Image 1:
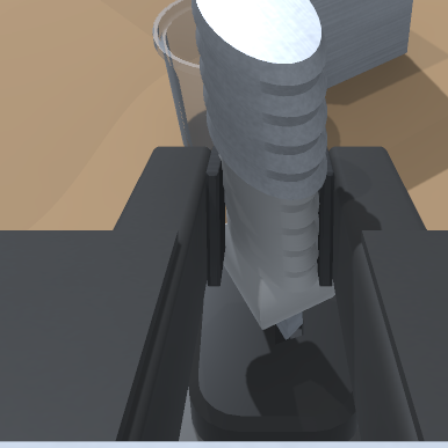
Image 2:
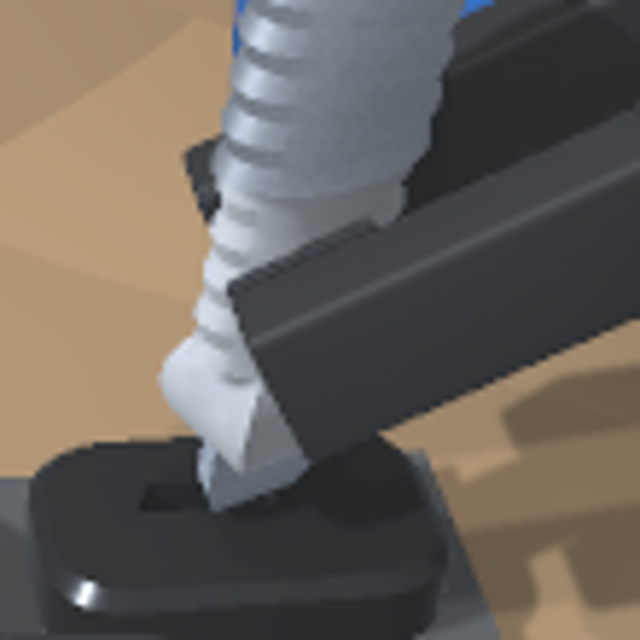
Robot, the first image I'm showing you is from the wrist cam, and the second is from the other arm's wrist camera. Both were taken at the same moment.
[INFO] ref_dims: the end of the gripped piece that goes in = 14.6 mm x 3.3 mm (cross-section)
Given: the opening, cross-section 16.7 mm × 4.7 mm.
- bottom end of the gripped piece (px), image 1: [277, 311]
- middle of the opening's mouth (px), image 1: [288, 303]
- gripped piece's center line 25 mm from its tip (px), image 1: [270, 215]
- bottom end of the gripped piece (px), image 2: [247, 489]
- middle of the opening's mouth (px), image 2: [212, 494]
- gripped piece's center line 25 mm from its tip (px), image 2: [291, 292]
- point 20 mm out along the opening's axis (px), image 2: [223, 335]
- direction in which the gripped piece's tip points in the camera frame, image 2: [-0.07, 0.75, 0.66]
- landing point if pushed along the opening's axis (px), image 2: [246, 503]
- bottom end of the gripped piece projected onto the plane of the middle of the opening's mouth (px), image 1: [276, 319]
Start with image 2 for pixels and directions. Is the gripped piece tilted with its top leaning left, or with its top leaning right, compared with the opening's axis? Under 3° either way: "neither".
right
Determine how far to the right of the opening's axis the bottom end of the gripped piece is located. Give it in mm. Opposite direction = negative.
3.6
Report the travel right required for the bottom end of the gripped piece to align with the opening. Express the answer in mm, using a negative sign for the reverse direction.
-3.6
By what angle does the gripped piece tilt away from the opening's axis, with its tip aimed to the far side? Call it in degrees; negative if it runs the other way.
1.3
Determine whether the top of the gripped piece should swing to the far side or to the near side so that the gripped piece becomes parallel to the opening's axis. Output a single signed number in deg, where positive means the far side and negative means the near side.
1.3
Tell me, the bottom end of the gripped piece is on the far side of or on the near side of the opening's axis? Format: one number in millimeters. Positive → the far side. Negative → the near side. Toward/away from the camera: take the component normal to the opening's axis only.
-1.2
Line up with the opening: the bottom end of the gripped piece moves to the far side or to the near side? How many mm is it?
1.2 mm to the far side
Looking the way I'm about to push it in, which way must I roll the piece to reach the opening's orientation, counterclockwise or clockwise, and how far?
Clockwise, 27.2°.
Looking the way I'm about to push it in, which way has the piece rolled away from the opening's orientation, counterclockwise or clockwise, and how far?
Counterclockwise, 27.2°.
